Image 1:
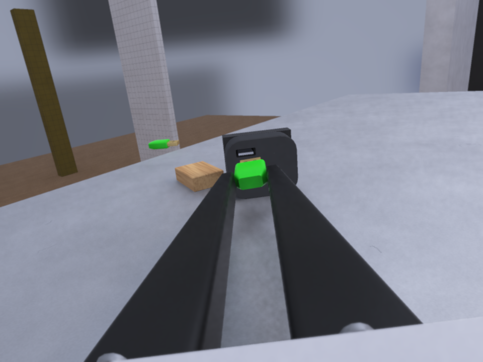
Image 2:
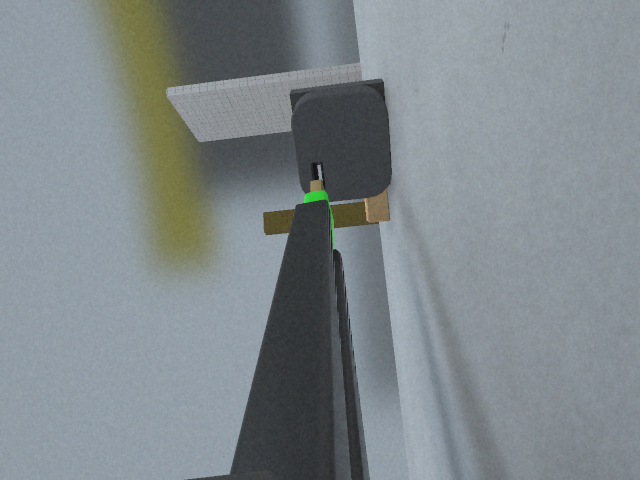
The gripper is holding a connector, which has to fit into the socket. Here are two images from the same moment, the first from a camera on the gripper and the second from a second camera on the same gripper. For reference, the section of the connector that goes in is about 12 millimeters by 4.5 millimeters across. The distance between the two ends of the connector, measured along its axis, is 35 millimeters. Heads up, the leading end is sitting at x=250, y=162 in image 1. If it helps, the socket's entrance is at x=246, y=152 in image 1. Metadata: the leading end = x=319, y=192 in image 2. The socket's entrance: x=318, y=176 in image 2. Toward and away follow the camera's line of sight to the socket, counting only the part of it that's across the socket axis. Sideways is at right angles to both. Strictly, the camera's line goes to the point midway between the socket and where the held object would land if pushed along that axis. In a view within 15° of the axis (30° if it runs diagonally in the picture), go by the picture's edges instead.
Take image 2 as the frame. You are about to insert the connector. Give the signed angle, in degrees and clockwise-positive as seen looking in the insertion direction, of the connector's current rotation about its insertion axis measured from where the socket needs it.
-5°
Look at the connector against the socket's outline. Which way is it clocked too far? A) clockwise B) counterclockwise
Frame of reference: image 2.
B
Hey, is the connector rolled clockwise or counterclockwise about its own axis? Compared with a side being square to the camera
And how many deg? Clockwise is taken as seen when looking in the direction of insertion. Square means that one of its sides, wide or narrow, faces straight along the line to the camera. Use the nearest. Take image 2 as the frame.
12° counterclockwise
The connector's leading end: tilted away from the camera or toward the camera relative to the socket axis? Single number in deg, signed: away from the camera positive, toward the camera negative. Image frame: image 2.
-8
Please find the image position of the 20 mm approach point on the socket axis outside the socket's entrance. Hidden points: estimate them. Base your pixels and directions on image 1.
x=250, y=160
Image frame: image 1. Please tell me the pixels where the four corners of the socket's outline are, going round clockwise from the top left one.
x=235, y=149, x=255, y=147, x=256, y=155, x=236, y=157
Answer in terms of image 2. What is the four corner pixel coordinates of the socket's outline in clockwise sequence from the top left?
x=310, y=162, x=322, y=161, x=325, y=189, x=314, y=190
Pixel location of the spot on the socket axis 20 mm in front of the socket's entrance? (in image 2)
x=316, y=193
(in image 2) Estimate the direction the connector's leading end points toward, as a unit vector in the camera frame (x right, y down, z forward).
[0.00, -0.59, 0.81]
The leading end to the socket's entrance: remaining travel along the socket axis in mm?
19.7 mm
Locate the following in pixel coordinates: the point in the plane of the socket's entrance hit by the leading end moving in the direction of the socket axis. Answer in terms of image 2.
x=320, y=175
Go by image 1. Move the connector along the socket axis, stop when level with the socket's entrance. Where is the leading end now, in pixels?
x=246, y=154
